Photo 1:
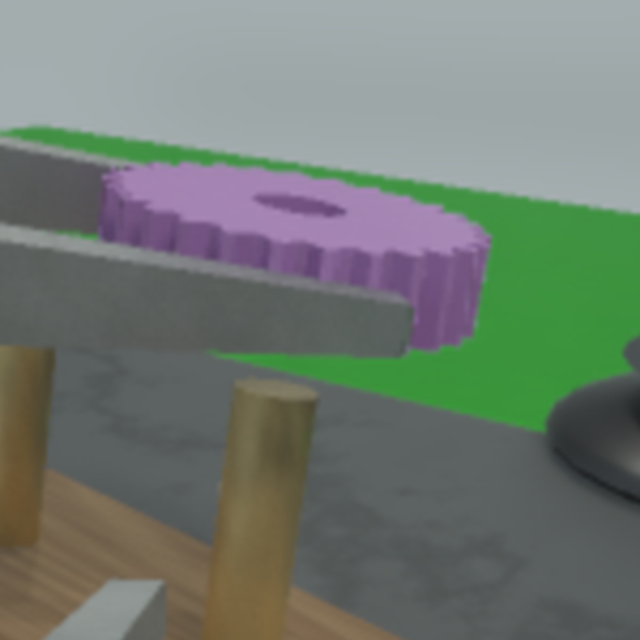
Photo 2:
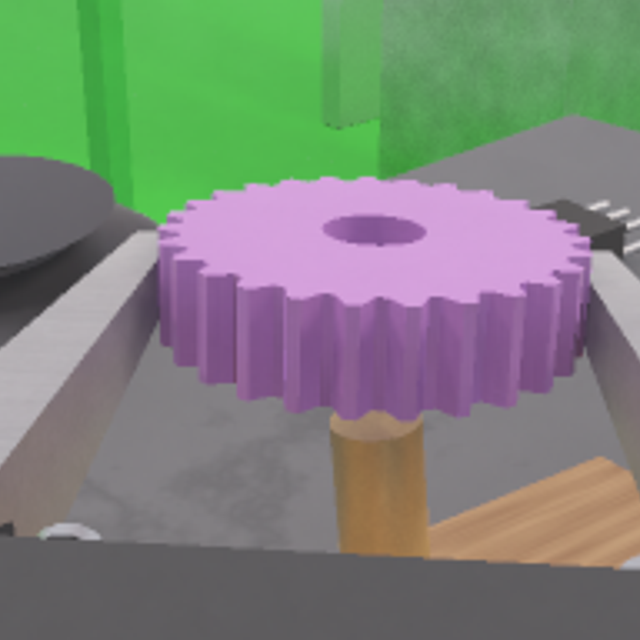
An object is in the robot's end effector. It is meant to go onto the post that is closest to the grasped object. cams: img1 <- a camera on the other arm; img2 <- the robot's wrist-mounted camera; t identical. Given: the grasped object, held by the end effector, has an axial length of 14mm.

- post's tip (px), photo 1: [276, 388]
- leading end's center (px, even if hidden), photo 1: [286, 296]
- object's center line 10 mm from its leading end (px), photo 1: [296, 230]
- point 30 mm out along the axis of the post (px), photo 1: [303, 189]
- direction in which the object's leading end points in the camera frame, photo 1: [-0.16, 0.91, 0.39]
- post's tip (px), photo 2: [375, 419]
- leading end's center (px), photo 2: [370, 326]
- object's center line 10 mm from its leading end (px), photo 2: [373, 256]
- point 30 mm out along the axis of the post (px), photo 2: [361, 214]
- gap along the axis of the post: 14.1 mm
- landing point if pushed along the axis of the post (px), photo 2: [376, 420]
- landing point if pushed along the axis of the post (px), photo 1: [274, 388]
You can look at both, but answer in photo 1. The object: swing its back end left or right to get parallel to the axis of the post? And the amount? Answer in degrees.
0°
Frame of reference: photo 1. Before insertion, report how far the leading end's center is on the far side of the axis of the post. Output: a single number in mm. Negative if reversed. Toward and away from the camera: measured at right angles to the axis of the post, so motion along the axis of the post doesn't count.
-0.2
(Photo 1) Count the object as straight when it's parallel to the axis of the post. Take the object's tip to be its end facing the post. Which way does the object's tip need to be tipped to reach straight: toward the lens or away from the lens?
Toward the lens, by 6°.
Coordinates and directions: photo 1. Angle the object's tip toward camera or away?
toward
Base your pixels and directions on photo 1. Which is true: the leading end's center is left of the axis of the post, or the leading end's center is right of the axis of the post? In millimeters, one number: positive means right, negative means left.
-0.3
